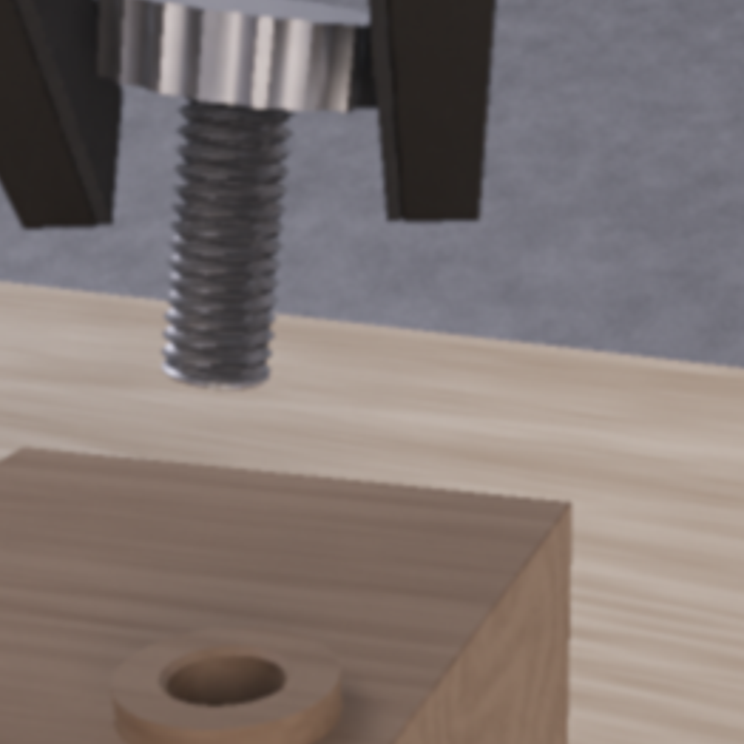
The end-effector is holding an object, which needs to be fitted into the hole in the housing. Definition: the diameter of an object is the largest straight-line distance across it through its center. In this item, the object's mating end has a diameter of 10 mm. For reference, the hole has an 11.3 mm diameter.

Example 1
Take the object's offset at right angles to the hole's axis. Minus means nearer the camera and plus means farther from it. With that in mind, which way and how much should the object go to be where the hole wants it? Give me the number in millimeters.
-5.5 mm
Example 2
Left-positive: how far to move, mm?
1.1 mm
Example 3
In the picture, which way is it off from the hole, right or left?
right
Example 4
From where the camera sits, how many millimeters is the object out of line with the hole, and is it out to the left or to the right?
1.1 mm, to the right
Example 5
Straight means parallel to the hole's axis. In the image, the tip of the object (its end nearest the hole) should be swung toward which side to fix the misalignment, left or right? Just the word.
right
